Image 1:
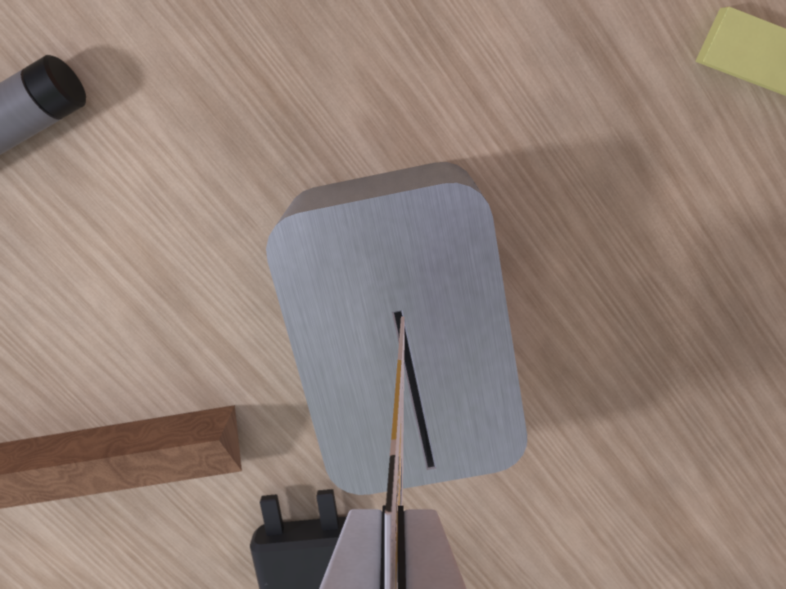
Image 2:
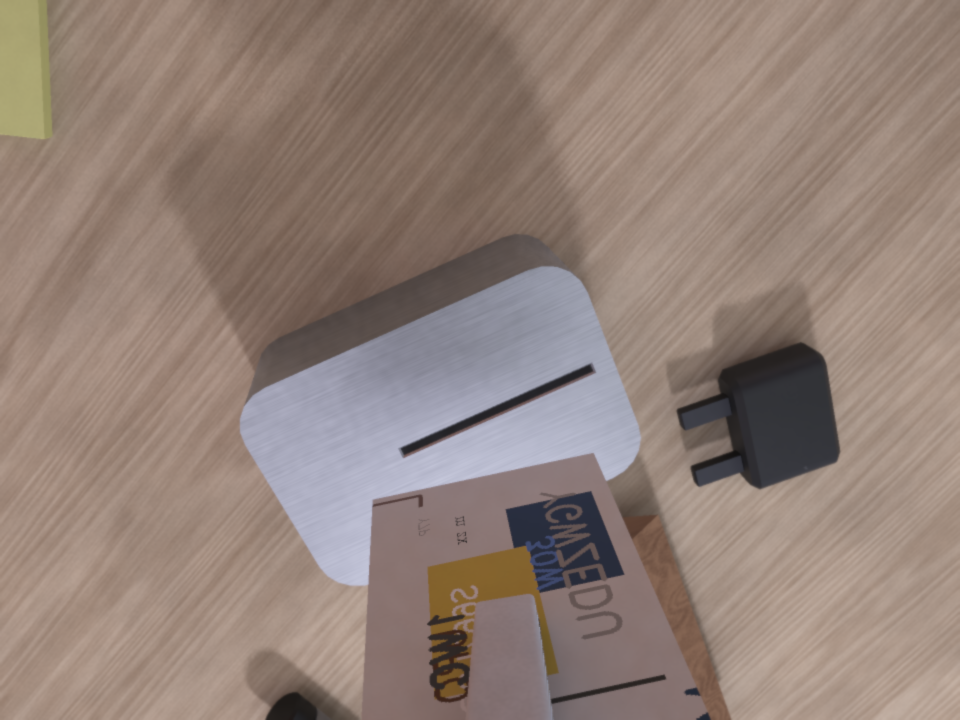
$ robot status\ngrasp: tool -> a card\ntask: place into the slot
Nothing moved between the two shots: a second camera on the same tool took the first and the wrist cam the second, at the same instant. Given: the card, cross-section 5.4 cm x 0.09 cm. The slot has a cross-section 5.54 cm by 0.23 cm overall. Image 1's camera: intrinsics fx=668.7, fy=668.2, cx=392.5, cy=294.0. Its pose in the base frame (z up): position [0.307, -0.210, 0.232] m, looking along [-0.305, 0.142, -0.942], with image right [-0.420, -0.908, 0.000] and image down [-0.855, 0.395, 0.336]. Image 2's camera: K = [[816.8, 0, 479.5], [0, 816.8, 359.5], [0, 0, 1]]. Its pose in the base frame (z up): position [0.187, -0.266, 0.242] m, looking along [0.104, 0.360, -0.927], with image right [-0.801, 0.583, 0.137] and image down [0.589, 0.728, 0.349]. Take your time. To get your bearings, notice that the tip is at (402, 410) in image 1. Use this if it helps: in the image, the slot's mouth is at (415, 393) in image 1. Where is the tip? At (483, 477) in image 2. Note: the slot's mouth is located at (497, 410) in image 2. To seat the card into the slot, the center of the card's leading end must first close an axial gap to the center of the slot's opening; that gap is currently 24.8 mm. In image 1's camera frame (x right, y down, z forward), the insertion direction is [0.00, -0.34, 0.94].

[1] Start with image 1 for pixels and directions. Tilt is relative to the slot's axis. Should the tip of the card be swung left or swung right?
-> It should be swung left.
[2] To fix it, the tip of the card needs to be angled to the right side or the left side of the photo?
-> It needs to be angled to the left side.
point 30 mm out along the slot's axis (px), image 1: (418, 446)
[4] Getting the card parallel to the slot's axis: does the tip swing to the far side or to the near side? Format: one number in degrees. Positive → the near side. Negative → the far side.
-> 3
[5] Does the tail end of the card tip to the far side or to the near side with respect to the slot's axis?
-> near side
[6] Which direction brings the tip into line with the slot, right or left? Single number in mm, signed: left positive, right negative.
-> -4.1
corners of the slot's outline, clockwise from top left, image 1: (393, 313), (401, 312), (434, 467), (427, 468)
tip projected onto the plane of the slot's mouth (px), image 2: (470, 432)
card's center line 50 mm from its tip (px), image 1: (395, 522)
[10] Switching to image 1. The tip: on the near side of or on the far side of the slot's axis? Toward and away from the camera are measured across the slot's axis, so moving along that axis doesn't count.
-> near side
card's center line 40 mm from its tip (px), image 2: (503, 585)
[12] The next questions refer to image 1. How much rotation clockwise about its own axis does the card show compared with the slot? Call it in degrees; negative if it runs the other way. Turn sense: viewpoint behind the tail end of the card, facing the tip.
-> 12
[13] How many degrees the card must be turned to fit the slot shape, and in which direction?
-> 12° counterclockwise
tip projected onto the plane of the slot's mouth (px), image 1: (401, 369)
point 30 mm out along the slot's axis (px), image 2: (517, 463)
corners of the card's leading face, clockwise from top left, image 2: (378, 497), (587, 453), (588, 456), (379, 501)
